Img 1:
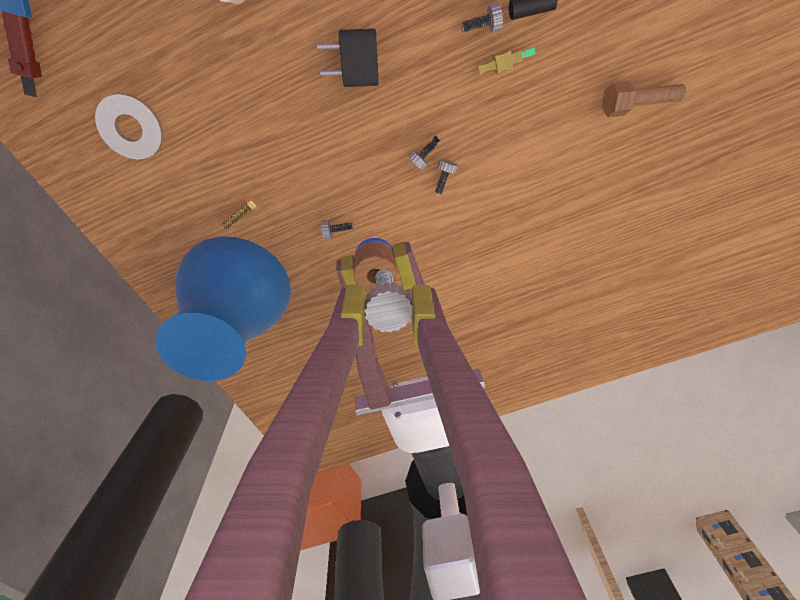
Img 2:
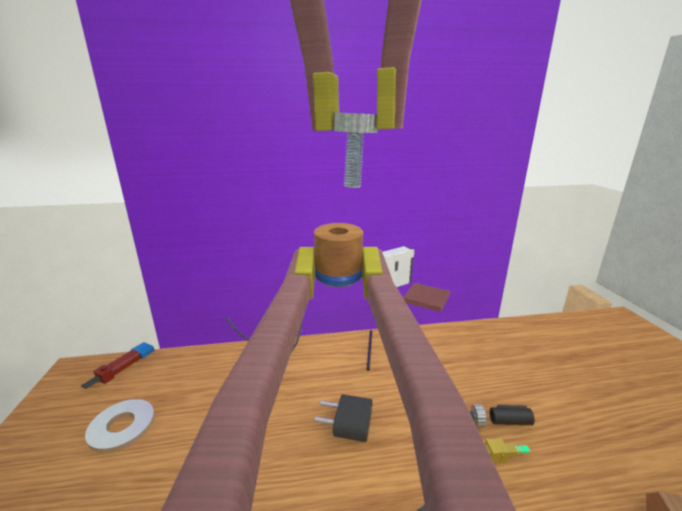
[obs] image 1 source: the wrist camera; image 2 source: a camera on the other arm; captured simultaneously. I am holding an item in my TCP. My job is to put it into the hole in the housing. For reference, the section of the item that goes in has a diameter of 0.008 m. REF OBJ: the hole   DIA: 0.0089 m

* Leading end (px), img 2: [352, 186]
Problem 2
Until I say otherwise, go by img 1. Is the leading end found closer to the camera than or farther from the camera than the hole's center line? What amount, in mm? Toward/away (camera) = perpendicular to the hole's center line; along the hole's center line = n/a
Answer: Closer, 10.2 mm
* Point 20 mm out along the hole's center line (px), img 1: [376, 298]
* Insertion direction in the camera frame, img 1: [-0.06, -0.54, 0.84]
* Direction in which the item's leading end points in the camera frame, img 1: [-0.09, -0.49, 0.86]
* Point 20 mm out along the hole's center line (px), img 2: [338, 186]
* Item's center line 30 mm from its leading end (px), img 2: [356, 115]
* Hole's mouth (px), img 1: [375, 276]
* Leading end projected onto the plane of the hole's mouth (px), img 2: [351, 224]
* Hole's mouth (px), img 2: [338, 230]
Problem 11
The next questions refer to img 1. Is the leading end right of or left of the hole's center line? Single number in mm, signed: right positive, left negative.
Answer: 4.1
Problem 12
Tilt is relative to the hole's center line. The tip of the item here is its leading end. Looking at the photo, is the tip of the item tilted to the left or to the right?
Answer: To the left.
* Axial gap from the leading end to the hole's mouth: 18.1 mm
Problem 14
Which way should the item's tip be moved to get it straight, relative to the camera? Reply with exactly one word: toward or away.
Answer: toward
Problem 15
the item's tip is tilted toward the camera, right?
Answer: no
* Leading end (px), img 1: [383, 276]
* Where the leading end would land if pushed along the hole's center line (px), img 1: [382, 258]
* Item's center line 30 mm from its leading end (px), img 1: [388, 311]
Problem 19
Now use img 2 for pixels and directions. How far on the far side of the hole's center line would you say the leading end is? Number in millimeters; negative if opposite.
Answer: 9.1
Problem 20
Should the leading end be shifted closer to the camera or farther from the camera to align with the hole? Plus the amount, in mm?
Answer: Closer, 9.1 mm
